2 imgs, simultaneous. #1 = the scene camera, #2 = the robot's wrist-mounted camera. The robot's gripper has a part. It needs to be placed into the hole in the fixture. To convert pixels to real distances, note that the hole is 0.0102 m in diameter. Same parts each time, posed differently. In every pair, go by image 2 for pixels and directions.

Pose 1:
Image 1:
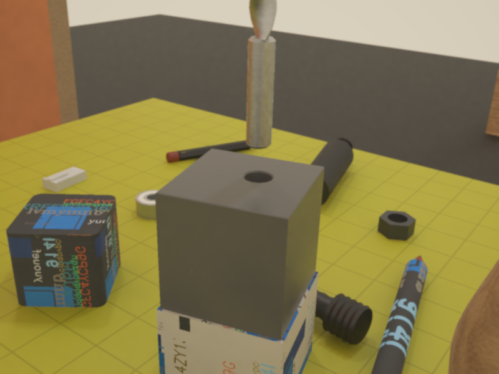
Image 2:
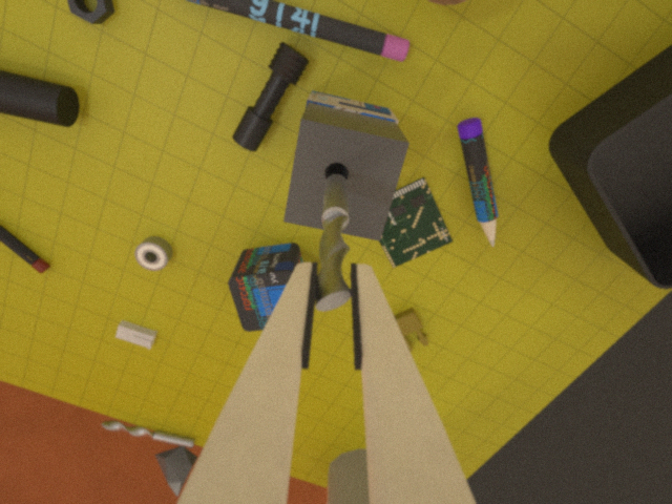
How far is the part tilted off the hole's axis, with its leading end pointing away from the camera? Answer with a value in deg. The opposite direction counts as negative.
0
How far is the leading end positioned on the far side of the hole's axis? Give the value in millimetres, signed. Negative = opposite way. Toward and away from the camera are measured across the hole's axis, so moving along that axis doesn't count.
0.3
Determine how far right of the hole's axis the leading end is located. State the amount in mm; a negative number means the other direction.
-0.1
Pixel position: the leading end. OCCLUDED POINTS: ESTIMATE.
(336, 184)
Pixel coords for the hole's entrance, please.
(336, 174)
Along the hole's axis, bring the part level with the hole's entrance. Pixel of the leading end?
(336, 175)

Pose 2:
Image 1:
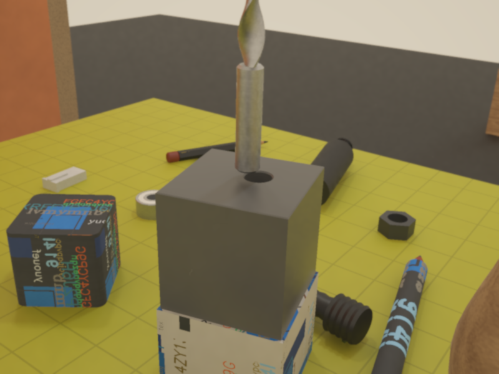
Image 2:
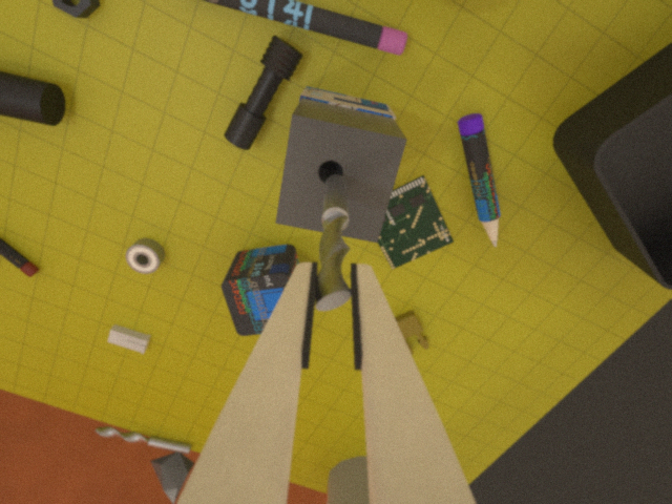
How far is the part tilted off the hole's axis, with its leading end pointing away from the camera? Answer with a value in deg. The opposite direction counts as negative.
0
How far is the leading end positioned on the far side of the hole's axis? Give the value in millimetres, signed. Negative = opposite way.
3.6
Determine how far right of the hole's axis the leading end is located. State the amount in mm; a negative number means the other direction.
2.5
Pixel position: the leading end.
(336, 184)
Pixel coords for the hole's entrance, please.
(330, 173)
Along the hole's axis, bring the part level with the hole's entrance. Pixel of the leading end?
(336, 182)

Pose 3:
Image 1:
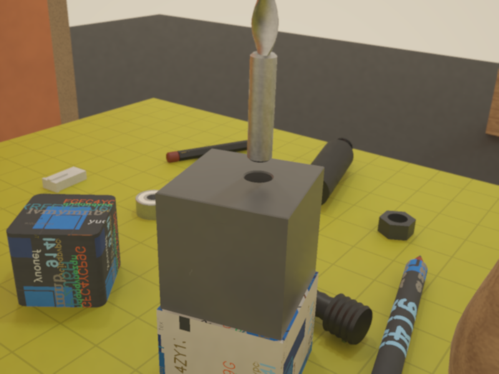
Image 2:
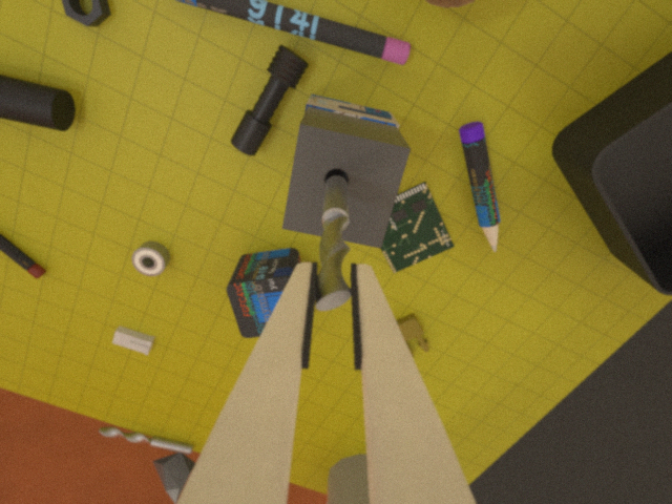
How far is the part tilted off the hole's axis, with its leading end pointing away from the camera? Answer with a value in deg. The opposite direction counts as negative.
0
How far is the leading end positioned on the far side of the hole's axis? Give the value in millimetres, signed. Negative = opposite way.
-0.2
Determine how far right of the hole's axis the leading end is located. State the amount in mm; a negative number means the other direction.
0.0
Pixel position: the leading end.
(336, 185)
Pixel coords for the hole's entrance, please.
(336, 180)
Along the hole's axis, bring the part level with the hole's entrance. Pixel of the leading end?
(336, 180)

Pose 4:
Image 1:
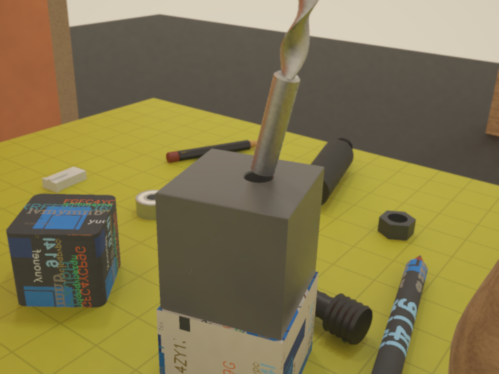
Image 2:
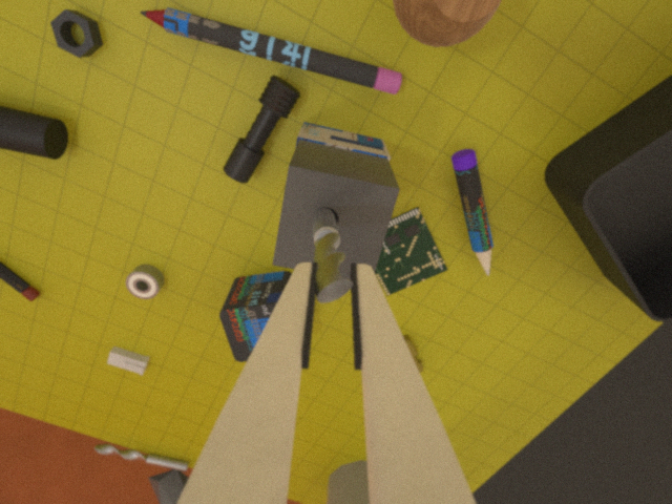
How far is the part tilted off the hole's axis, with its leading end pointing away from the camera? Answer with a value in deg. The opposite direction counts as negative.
12
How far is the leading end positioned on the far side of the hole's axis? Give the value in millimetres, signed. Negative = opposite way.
-1.2
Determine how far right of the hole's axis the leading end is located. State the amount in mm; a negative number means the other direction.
-1.0
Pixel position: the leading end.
(323, 218)
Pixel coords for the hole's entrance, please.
(326, 219)
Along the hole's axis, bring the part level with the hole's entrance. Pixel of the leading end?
(324, 216)

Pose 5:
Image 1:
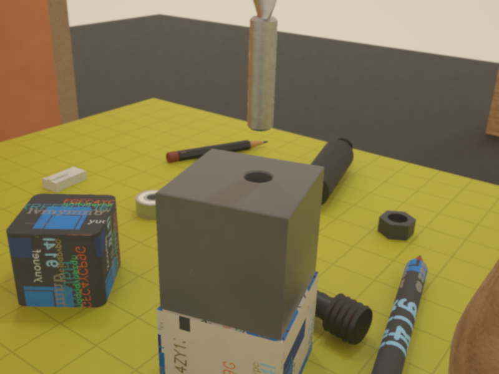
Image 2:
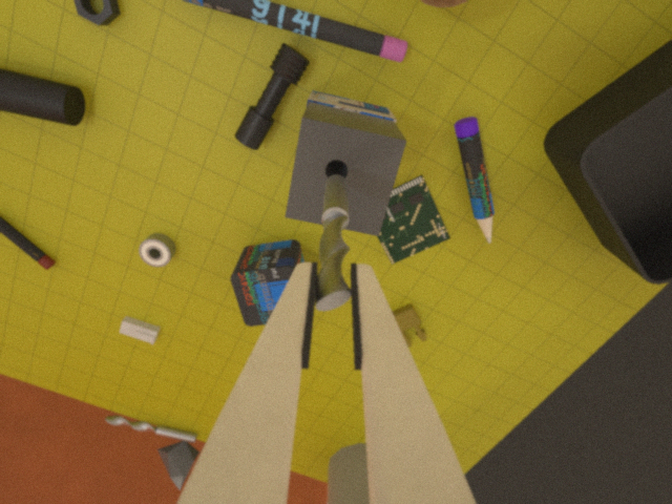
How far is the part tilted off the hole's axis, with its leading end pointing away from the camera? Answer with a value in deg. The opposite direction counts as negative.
0
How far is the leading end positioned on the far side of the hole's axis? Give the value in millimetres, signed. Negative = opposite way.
0.0
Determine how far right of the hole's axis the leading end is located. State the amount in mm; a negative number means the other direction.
0.0
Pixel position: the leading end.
(336, 184)
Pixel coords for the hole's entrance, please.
(336, 171)
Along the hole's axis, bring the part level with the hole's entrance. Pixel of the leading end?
(336, 171)
